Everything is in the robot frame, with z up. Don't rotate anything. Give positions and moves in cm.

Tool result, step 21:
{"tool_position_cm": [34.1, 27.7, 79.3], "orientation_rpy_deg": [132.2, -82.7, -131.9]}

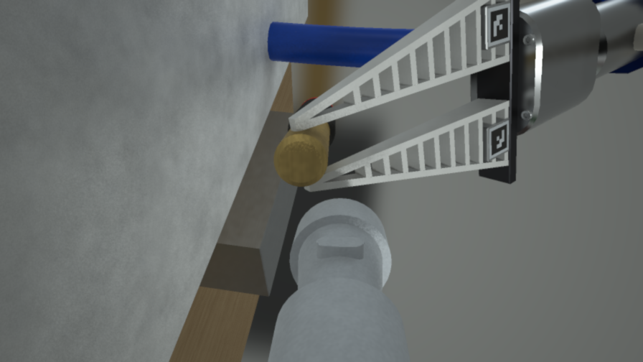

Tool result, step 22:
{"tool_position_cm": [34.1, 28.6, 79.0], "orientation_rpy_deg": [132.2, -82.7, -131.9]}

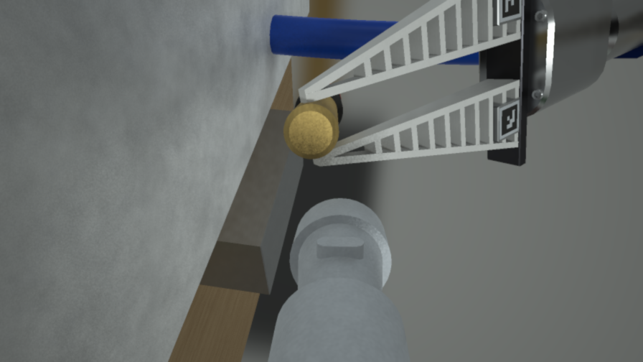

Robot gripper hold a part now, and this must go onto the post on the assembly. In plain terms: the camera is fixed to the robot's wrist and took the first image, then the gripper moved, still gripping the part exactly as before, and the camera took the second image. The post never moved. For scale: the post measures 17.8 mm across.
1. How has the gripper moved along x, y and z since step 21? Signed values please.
[0.0, 0.9, -0.3]
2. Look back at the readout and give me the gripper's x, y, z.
[34.1, 28.6, 79.0]
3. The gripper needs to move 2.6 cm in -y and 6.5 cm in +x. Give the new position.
[40.6, 26.0, 79.0]
